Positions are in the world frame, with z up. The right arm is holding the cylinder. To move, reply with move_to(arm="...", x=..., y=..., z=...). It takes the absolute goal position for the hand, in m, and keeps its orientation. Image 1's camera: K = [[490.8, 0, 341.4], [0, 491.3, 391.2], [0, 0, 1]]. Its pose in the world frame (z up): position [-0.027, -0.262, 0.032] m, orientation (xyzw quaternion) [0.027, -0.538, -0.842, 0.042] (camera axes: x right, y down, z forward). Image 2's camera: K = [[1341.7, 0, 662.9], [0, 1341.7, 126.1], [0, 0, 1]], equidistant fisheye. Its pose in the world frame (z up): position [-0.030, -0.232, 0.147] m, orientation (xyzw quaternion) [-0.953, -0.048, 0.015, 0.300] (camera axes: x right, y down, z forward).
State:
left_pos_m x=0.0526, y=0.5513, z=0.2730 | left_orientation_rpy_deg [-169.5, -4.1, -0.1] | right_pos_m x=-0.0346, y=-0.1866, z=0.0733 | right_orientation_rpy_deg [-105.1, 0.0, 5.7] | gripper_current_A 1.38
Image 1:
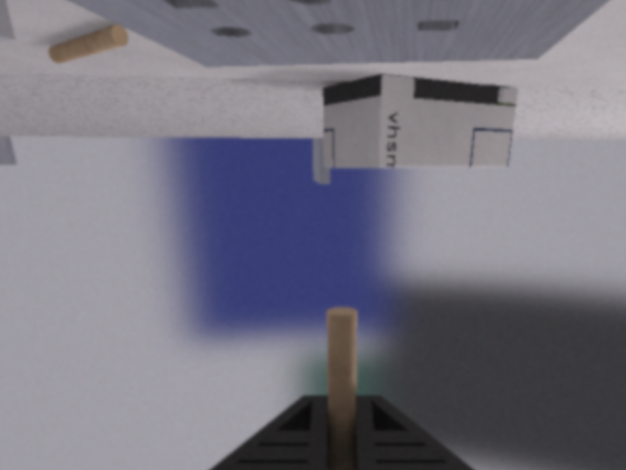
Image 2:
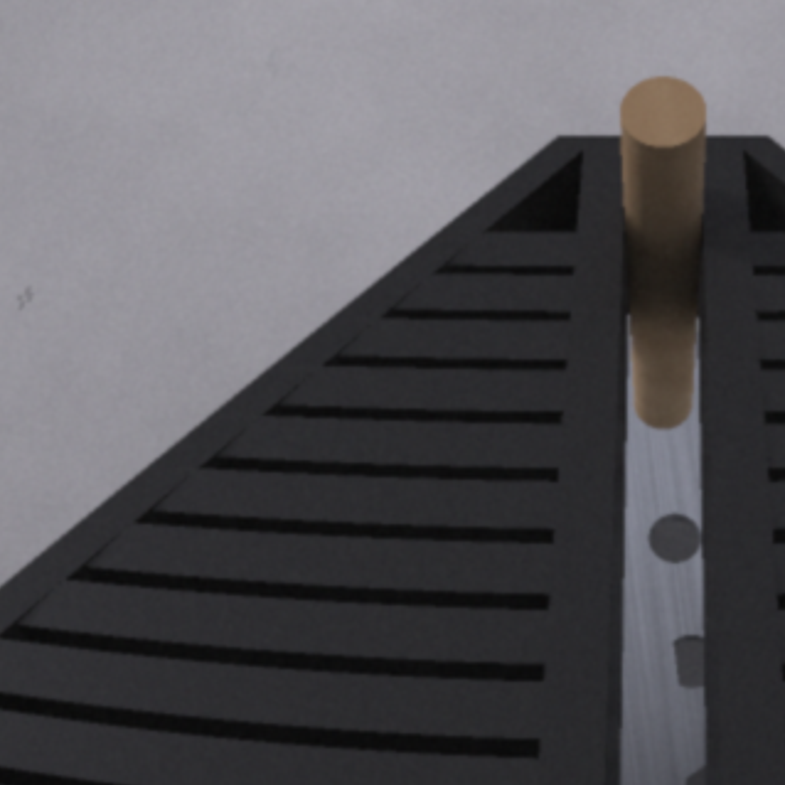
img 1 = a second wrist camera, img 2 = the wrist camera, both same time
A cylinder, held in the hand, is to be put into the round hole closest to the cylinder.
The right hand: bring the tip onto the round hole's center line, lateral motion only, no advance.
move_to(arm="right", x=-0.0334, y=-0.1866, z=0.0733)
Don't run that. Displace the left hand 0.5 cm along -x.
move_to(arm="left", x=0.0476, y=0.5513, z=0.2730)
